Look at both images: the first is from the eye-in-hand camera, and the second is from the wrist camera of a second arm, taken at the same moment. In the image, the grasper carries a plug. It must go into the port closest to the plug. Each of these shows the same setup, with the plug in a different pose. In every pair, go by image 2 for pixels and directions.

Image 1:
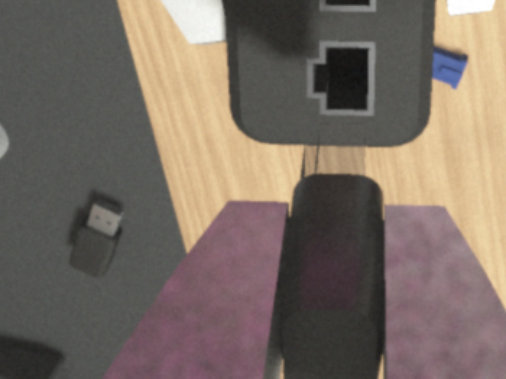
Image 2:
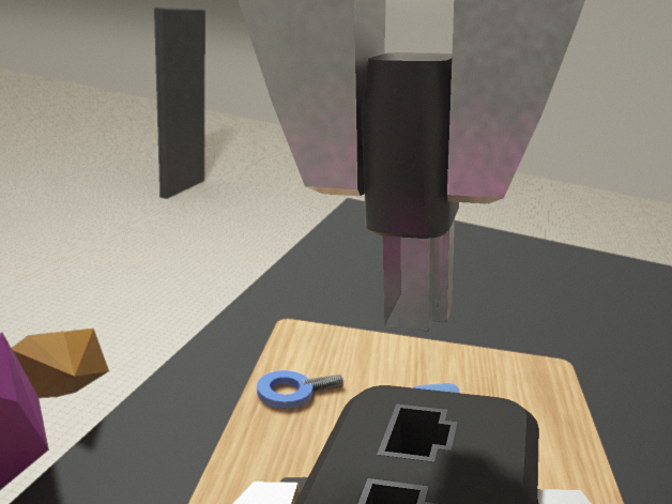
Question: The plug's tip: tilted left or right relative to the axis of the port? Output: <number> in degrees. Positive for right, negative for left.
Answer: 0
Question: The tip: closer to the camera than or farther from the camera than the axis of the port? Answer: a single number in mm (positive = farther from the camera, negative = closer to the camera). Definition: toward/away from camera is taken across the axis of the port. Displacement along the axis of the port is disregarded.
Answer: 0.0
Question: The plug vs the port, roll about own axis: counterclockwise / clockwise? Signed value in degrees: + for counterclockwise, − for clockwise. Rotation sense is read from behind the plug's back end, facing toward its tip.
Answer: 0
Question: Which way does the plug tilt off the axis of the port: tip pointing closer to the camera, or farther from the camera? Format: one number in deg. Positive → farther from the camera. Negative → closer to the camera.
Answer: 0
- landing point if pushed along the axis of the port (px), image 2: [413, 431]

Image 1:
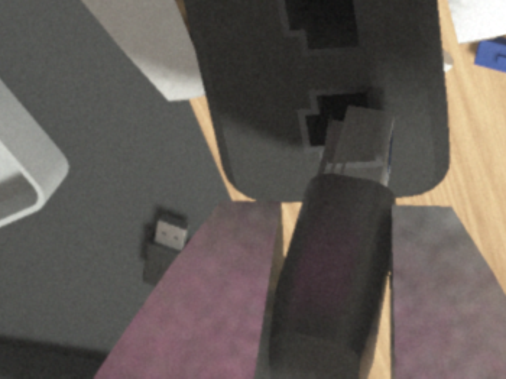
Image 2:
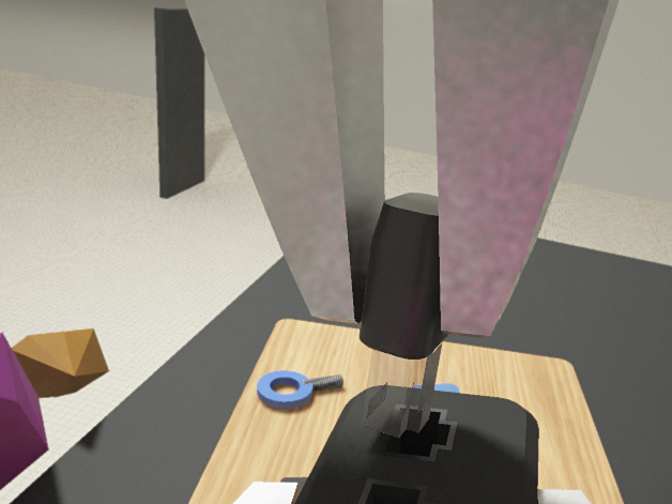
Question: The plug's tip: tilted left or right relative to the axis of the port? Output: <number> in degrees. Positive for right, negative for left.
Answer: -8
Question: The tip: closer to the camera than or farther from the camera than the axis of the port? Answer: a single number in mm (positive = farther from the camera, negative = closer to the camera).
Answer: 0.9
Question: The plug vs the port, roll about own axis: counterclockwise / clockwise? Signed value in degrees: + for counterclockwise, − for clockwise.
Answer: -10
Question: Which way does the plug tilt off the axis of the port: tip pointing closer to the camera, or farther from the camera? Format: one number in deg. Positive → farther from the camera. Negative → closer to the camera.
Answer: -5
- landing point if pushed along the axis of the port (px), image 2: [393, 428]
